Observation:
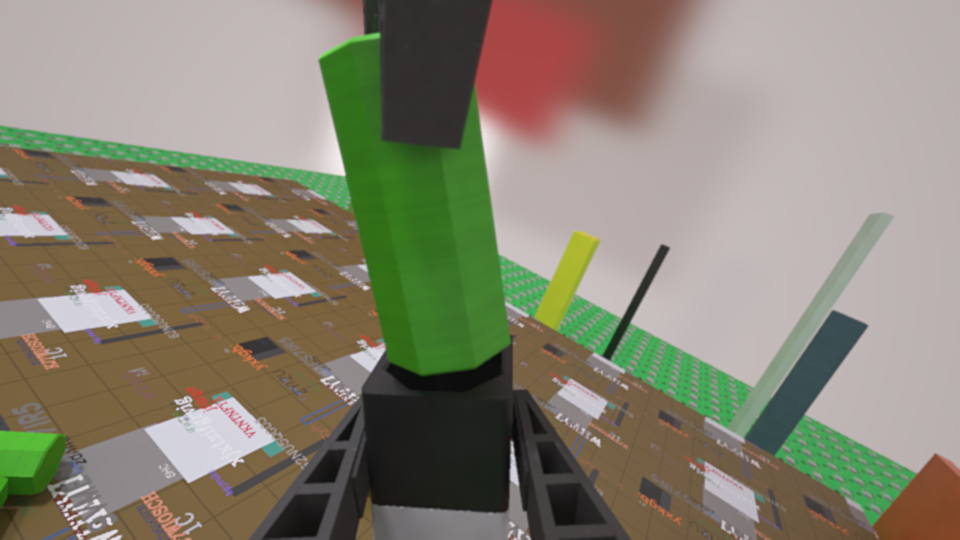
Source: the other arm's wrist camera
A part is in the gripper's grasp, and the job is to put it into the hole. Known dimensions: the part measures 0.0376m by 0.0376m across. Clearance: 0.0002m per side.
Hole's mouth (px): (446, 358)
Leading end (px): (451, 344)
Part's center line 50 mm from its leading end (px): (422, 188)
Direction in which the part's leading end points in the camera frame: [0.14, 0.95, 0.29]
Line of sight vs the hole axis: 62 degrees
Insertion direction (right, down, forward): [-0.01, 0.96, 0.28]
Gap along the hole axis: 8.6 mm
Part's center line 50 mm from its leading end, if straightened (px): (448, 186)
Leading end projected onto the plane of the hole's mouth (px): (451, 367)
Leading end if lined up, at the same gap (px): (445, 335)
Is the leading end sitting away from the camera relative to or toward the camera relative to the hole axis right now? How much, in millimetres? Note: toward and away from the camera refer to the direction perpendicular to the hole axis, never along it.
Toward, 6.2 mm
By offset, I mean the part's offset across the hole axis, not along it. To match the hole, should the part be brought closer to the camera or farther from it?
Farther
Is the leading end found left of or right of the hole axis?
Right
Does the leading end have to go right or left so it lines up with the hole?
Left
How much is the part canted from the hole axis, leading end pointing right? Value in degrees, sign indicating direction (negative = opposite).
9
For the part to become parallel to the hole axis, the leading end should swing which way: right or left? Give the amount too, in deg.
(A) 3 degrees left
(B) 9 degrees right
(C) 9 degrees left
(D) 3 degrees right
C
